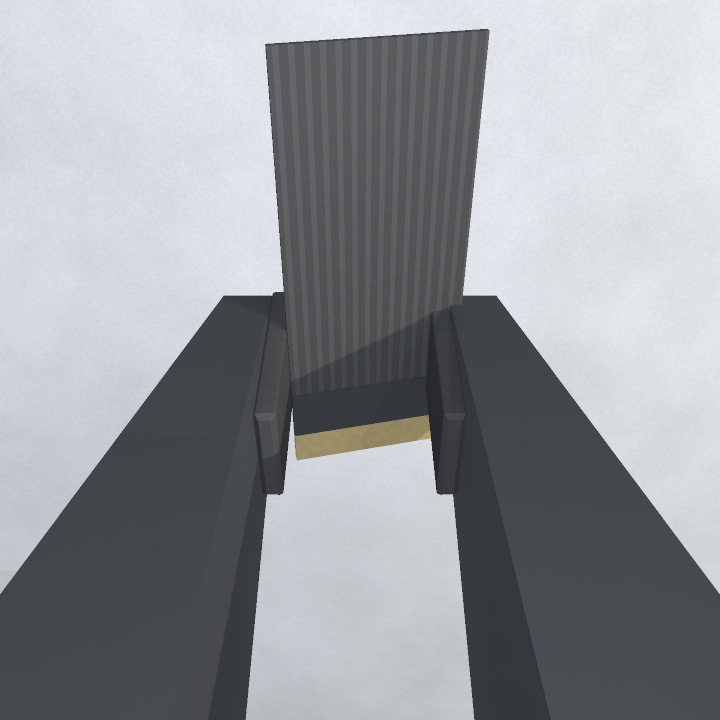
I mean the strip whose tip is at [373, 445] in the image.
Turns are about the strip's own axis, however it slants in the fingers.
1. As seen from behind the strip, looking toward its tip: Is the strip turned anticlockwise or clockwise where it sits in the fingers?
anticlockwise
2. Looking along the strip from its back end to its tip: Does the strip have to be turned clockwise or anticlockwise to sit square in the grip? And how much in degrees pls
13 deg clockwise
